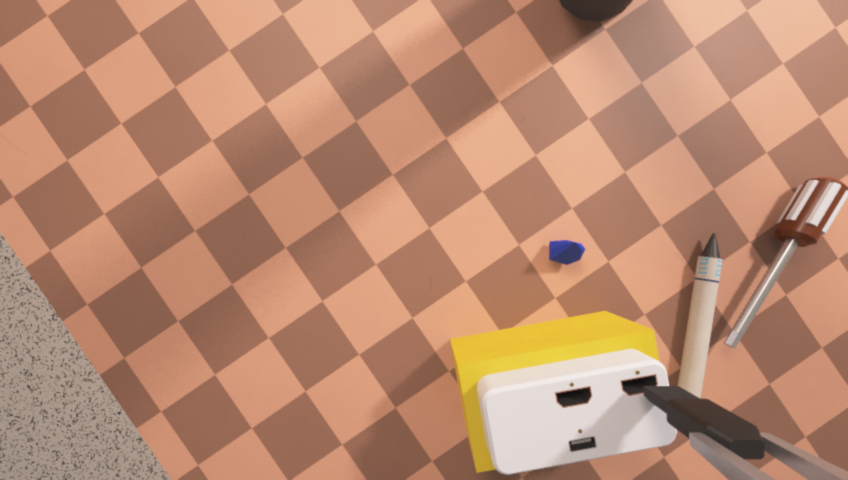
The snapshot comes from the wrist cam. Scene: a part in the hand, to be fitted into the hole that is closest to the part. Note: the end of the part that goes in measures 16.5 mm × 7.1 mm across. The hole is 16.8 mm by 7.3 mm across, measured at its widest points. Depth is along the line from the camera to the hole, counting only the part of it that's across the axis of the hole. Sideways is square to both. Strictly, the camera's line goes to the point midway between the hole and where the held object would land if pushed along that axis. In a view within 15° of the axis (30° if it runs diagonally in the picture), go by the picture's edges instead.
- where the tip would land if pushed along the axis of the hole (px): [652, 388]
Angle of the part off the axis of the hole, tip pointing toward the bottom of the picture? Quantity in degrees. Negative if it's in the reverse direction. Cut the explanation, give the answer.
0
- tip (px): [660, 393]
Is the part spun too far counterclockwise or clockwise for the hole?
Clockwise
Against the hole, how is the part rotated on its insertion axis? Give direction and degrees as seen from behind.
Clockwise 10°
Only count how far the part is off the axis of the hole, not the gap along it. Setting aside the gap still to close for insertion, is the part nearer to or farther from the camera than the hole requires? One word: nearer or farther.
farther
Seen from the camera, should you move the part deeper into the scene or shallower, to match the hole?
Shallower
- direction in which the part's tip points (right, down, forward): [0.00, 0.00, 1.00]
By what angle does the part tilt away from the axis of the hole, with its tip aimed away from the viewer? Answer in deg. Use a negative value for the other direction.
0
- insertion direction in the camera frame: [-0.01, 0.00, 1.00]
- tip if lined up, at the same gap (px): [647, 390]
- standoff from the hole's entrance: 5.9 mm
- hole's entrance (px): [639, 385]
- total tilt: 0°
